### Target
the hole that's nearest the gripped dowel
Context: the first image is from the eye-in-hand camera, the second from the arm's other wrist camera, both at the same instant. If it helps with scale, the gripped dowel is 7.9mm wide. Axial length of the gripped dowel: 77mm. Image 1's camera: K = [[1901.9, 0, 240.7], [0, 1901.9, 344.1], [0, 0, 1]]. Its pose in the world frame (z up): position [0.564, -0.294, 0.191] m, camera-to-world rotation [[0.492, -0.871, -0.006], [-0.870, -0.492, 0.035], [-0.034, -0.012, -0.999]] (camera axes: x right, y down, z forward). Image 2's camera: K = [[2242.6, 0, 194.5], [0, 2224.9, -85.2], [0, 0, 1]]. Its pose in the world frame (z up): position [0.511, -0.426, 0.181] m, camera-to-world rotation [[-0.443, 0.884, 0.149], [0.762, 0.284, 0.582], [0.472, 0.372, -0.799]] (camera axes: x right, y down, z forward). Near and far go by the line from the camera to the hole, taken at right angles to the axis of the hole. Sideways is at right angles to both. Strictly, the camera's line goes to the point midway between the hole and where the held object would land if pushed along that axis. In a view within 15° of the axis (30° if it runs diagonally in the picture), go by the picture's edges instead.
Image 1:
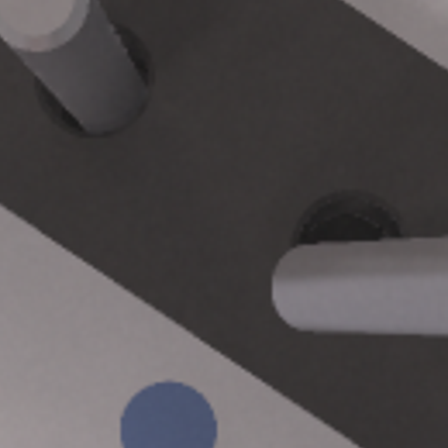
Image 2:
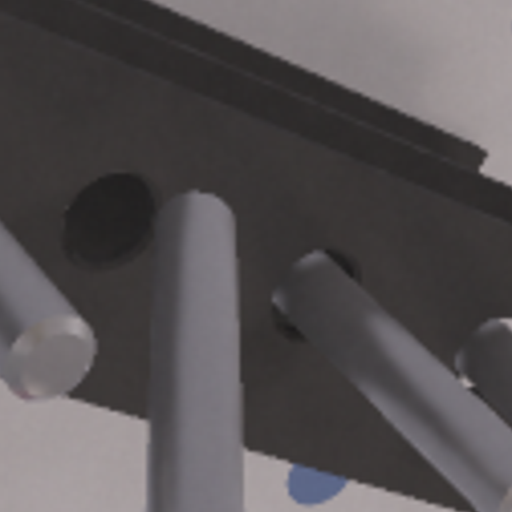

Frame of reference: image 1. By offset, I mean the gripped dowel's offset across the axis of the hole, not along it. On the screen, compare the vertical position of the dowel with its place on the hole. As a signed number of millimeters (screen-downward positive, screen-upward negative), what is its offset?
+4 mm
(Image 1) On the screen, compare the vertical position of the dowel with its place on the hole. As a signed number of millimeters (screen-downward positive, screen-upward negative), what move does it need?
-4 mm
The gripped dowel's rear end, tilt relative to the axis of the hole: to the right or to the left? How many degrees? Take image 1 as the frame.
28° right
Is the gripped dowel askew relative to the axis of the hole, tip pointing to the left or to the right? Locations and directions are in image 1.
Left
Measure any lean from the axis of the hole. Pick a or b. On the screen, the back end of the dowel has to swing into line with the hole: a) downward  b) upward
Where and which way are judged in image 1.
b
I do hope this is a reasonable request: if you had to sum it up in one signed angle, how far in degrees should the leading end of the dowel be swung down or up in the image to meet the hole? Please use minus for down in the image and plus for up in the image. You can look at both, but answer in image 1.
-2°
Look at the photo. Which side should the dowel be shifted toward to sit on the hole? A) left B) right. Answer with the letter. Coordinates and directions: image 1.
B
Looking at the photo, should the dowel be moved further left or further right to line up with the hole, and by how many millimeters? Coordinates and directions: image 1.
Further right, 4 mm
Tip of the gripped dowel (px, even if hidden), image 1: (305, 288)
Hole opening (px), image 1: (351, 250)
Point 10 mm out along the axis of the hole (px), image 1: (353, 243)
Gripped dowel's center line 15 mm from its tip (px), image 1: (389, 287)
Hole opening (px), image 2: (111, 221)
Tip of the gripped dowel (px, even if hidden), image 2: (195, 222)
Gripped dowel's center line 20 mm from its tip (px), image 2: (195, 336)
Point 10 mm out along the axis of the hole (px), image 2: (157, 271)
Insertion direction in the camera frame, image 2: [-0.47, -0.37, 0.80]
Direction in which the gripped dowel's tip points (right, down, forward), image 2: [0.00, -0.39, 0.92]
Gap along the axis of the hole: 9 mm
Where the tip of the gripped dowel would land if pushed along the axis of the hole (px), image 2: (150, 177)
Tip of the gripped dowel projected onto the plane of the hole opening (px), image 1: (305, 292)
